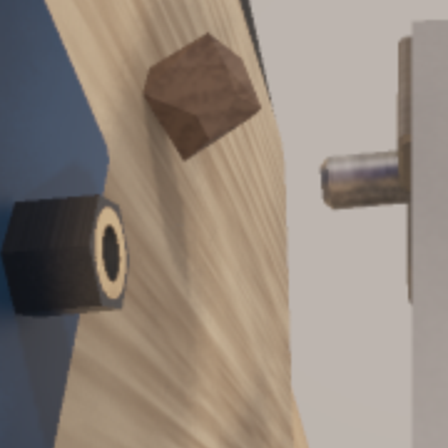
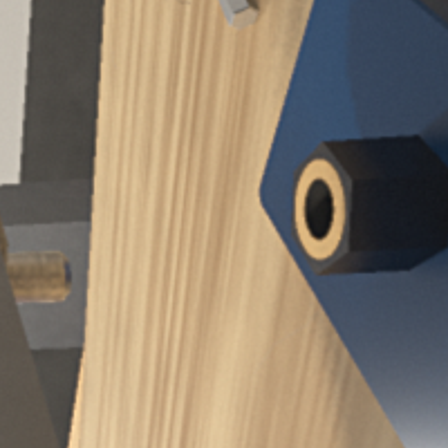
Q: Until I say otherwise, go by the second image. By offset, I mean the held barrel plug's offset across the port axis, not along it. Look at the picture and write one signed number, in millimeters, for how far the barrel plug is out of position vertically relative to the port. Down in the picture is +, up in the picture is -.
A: +5 mm
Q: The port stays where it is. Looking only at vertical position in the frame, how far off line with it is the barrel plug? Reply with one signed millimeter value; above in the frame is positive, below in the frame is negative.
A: -5 mm
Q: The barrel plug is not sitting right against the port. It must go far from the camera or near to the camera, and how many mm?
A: Near to the camera, by 5 mm.
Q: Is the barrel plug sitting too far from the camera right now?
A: Yes
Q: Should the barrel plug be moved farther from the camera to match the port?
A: No
